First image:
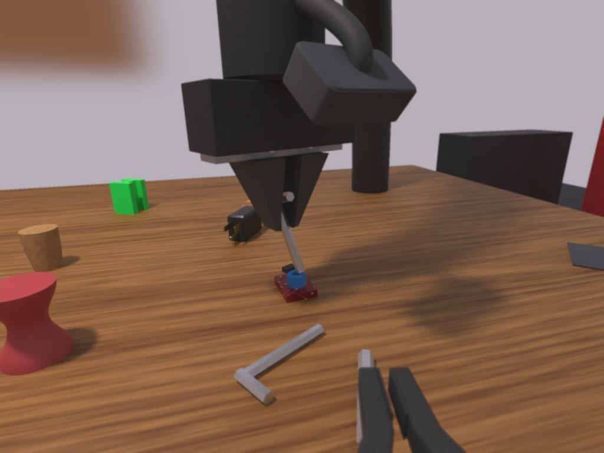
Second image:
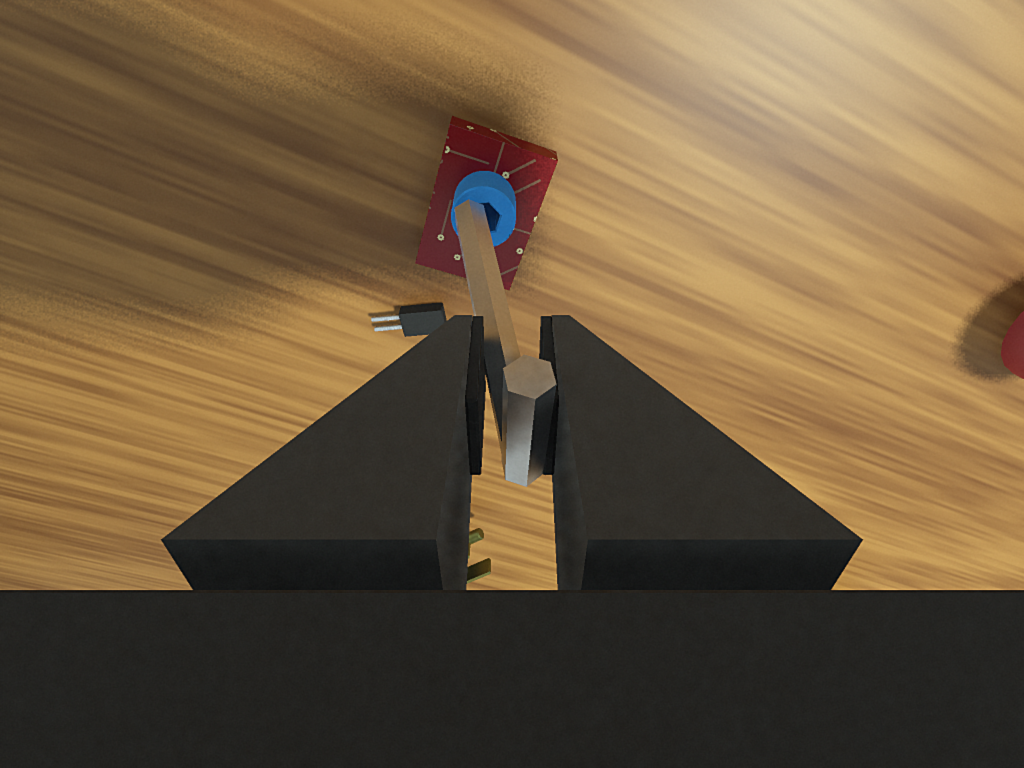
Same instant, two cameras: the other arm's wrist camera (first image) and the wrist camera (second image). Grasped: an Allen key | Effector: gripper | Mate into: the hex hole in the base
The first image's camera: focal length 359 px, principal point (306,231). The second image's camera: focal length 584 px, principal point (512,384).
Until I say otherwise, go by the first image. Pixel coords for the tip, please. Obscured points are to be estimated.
(301,271)

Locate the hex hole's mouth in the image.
(296,273)

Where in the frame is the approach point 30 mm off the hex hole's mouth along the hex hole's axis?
(295,239)

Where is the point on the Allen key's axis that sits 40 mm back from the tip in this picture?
(285,227)

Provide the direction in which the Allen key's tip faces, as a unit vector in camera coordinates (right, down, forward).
[0.32, 0.92, 0.23]

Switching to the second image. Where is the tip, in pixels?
(469,211)

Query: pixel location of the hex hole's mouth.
(483,218)

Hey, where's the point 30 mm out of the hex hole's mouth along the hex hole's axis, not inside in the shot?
(477,282)

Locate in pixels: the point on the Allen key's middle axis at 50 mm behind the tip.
(507,384)

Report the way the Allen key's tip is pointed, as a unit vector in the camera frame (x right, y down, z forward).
[-0.18, -0.80, 0.57]

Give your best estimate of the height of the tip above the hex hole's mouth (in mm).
1.1 mm

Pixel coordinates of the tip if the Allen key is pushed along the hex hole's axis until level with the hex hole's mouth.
(469,210)

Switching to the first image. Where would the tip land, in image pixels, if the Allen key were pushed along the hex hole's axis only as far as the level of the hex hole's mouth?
(301,273)

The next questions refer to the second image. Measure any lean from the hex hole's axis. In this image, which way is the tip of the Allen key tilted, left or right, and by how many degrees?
Left, 13 degrees

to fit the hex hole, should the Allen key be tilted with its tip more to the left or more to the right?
right

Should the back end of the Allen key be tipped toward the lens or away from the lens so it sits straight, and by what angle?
Toward the lens, 13°

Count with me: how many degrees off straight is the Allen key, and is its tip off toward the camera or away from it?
13 degrees, toward the camera.

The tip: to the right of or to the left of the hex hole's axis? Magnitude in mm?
Left, 3.5 mm

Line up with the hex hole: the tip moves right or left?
Right

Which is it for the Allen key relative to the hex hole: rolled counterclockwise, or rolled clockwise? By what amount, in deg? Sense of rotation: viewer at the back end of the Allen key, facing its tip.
Counterclockwise, 18 degrees

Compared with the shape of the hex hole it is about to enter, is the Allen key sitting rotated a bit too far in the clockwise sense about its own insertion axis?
No

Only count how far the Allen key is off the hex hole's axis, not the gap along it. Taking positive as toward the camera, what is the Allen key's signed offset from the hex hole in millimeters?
+1.7 mm

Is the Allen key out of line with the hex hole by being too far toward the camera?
Yes
